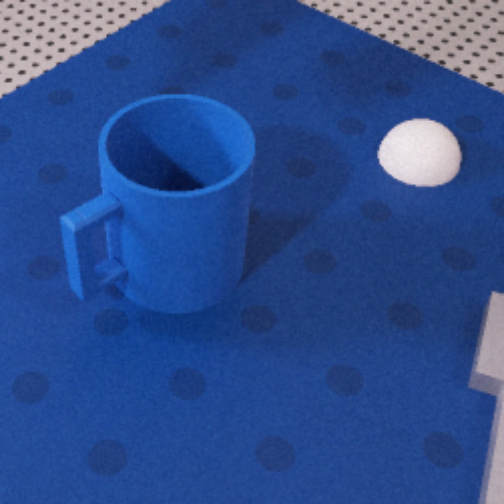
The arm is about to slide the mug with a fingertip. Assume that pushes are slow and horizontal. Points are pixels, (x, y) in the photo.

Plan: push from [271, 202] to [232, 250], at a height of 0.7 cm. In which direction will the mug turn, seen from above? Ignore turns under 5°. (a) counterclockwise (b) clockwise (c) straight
b
